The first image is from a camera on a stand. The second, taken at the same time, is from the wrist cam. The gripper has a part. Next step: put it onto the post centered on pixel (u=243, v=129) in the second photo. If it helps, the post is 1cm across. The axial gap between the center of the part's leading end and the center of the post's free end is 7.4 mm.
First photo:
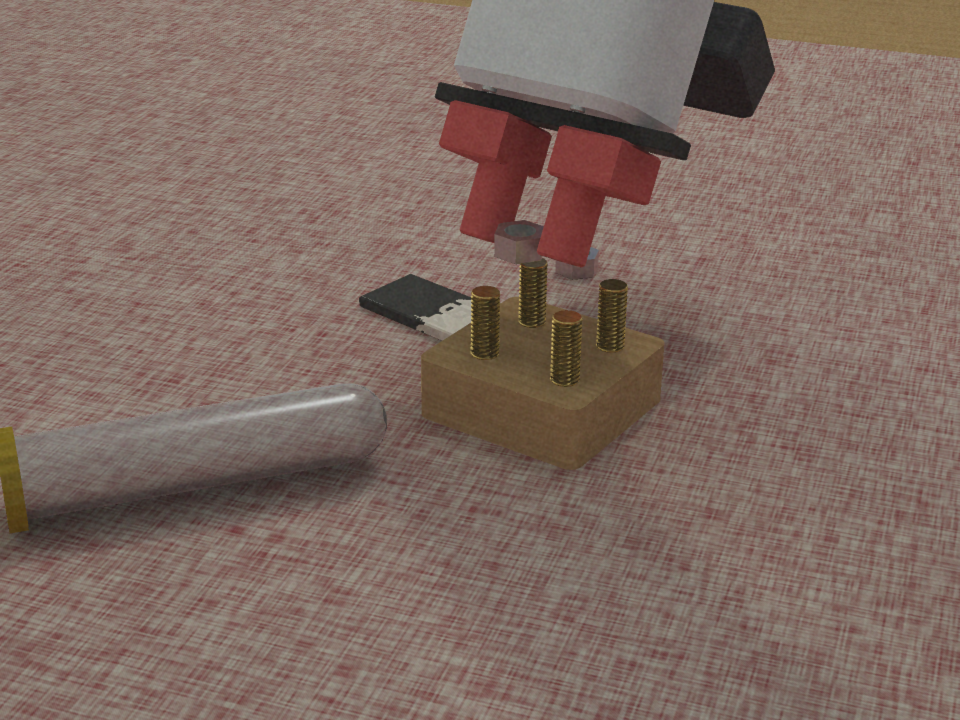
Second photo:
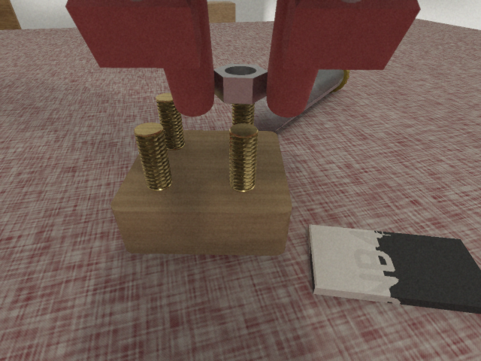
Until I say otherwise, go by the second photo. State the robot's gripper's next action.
Shift the part 1.3 mm right and 11.0 mm to the near side. Then slide it straight on.
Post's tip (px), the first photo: (533, 261)
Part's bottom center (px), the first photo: (519, 253)
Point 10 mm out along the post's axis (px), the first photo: (534, 235)
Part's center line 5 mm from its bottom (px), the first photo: (520, 240)
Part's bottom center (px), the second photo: (240, 95)
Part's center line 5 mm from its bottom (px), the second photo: (240, 81)
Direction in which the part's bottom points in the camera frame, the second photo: [0.00, 0.80, 0.60]
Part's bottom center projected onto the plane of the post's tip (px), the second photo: (240, 115)
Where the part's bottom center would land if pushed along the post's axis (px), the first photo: (519, 273)
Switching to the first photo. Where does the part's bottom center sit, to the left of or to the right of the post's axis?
Left
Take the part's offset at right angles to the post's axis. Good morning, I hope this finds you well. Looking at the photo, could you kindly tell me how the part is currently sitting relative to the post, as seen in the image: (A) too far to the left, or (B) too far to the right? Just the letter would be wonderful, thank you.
A
